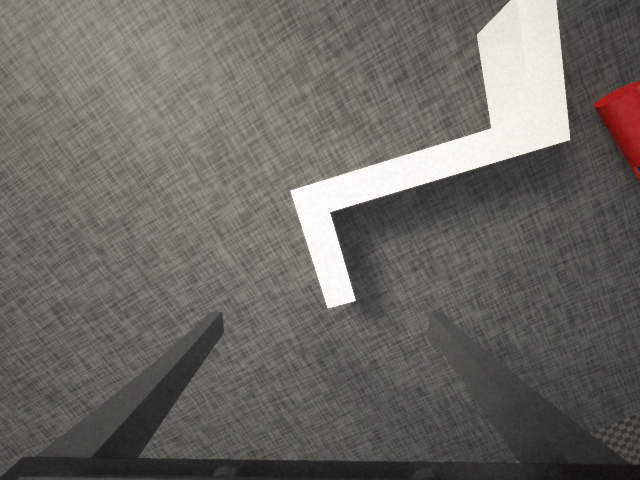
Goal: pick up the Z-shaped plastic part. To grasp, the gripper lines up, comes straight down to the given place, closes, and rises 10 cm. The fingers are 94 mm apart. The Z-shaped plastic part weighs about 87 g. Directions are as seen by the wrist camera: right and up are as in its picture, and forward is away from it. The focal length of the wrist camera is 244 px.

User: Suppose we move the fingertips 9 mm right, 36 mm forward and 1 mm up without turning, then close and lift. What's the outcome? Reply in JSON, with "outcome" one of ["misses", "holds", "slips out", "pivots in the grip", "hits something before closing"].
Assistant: {"outcome": "slips out"}

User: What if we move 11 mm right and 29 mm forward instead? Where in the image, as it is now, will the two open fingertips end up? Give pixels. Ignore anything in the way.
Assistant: [262, 305] and [426, 305]

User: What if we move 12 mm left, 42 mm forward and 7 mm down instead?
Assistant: [231, 310] and [380, 310]

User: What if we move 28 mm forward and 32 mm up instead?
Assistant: [242, 249] and [407, 249]

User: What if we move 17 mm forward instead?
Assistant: [235, 311] and [414, 311]
